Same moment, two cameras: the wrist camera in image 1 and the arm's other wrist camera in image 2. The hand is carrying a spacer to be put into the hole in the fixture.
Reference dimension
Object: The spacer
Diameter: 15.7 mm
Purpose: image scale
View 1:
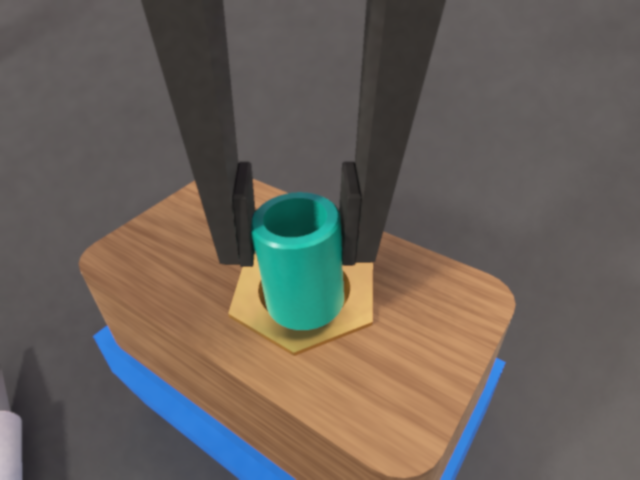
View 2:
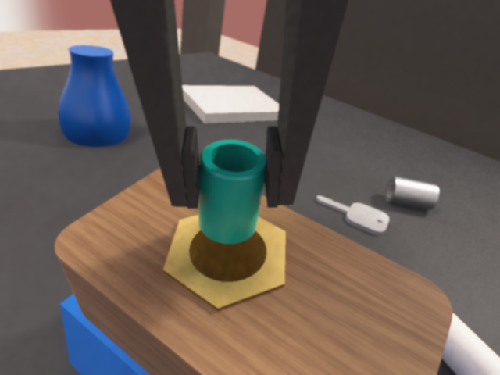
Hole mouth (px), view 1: [304, 287]
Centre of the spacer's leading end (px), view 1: [305, 299]
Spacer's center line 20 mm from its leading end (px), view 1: [295, 221]
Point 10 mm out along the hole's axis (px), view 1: [302, 253]
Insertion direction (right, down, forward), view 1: [0.02, 0.76, 0.65]
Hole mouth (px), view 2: [228, 249]
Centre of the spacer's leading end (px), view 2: [227, 221]
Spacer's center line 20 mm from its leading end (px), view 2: [233, 161]
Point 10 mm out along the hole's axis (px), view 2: [229, 222]
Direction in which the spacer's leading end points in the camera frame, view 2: [-0.11, 0.76, 0.64]
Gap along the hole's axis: 3.5 mm
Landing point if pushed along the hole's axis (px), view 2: [227, 230]
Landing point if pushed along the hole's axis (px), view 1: [305, 310]
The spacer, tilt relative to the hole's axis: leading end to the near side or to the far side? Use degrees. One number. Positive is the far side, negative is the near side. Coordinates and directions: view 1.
0
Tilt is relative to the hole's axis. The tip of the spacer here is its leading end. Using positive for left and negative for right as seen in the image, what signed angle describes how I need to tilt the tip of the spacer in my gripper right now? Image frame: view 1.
3°
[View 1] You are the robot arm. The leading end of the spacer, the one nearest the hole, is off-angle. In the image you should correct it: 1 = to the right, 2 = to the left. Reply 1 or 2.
2
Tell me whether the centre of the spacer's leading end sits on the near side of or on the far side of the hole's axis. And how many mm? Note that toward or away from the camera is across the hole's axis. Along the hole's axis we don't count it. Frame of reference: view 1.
Near side, 6.7 mm
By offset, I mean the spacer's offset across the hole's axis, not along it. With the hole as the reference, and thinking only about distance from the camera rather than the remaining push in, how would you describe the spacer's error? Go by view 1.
Closer to the camera than the target
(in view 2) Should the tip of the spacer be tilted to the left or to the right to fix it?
The tip should be tilted to the right.
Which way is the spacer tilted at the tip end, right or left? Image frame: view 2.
Left
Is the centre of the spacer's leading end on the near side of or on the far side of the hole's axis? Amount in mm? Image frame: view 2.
Far side, 6.7 mm
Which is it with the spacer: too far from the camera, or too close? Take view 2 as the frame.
Too far from the camera, 6.7 mm.
